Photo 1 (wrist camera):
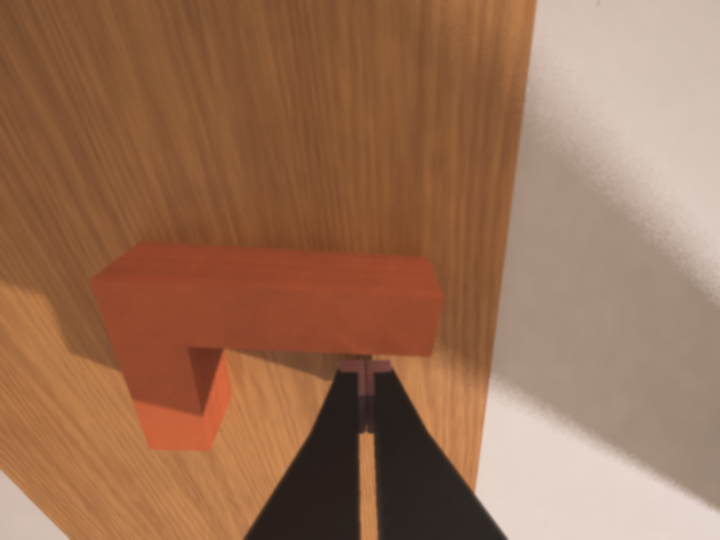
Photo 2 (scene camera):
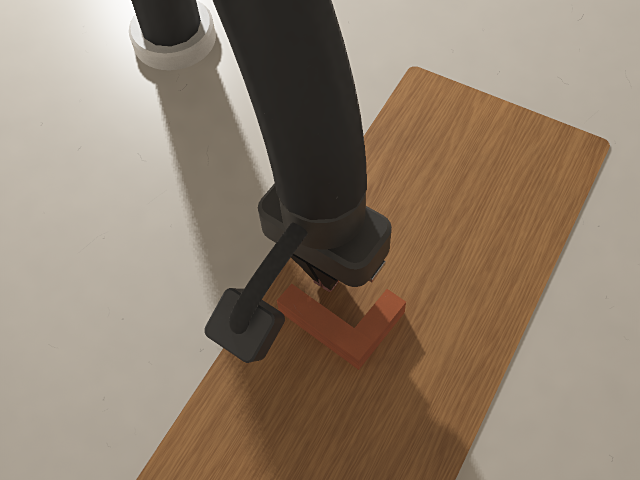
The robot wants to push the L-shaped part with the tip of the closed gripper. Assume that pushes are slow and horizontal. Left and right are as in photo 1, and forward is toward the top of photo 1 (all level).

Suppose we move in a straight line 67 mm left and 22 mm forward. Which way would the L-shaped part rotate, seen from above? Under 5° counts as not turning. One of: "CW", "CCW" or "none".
CW

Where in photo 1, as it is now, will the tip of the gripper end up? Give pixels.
[159, 333]

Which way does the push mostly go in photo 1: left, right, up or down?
left

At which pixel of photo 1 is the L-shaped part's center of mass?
[244, 326]

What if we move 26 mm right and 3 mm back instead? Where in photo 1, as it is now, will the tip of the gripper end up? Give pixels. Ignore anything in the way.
[436, 385]

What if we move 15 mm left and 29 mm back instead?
[327, 431]
